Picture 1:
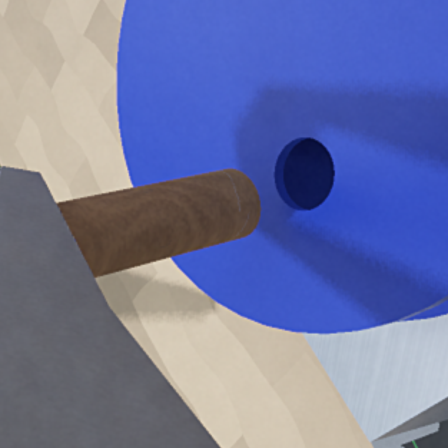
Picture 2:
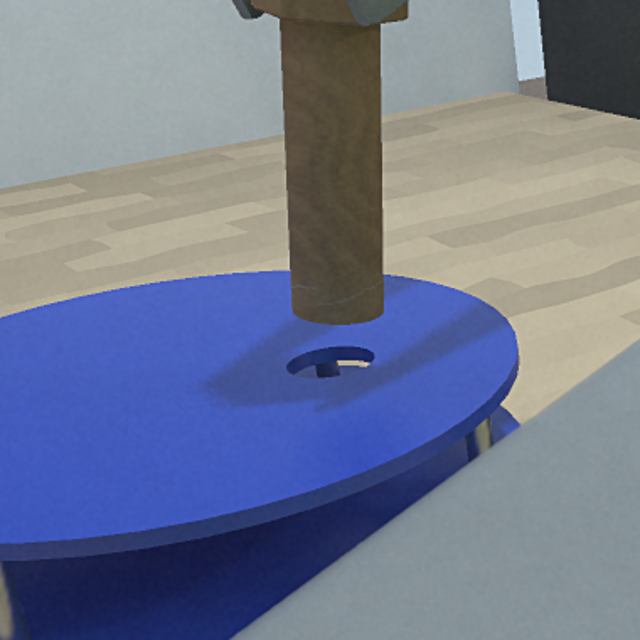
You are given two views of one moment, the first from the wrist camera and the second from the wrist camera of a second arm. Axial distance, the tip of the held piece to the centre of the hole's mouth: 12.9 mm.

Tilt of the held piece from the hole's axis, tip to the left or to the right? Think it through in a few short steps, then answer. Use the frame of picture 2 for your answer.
Tip at [338, 310]
30 mm back along its center line: [333, 139]
If it were straight, that would be at [308, 140]
The difference has a component of 25.3 px to the right
At about 6.17 px/mm, that's 25.3 / 6.17 = 4.1 mm
Its tail end leans asin(4.1 / 30) = 8° that way, so its tip points to the left
Final answer: Left

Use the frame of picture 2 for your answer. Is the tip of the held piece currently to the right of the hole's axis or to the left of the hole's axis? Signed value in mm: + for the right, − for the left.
+2.9

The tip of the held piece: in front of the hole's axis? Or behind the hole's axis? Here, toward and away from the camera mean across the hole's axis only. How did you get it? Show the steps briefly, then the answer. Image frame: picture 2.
Picture 2: tip at [338, 310], hole at [330, 361]
Picture 1: tip at [232, 203], hole at [303, 174]
Let g be the gap along the axis, d the offset away from picture 2's camera, and s the offset to the right in picture 2
s ≈ 2.9 mm
In picture 2 it looks 8.8 mm out along the axis: 0.94 g + 0.34 d = 8.8
In picture 1 it looks 14.4 mm out along the axis: 0.65 g - 0.71 d - 0.27 s = 14.4
Solving: g = 12.8 mm, d = -9.6 mm
Final answer: In front
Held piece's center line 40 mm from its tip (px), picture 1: [84, 238]
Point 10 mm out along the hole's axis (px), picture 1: [270, 174]
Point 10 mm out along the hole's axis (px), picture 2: [321, 310]
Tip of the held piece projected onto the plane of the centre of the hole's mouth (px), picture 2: [350, 377]
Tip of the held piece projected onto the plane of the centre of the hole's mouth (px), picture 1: [274, 201]
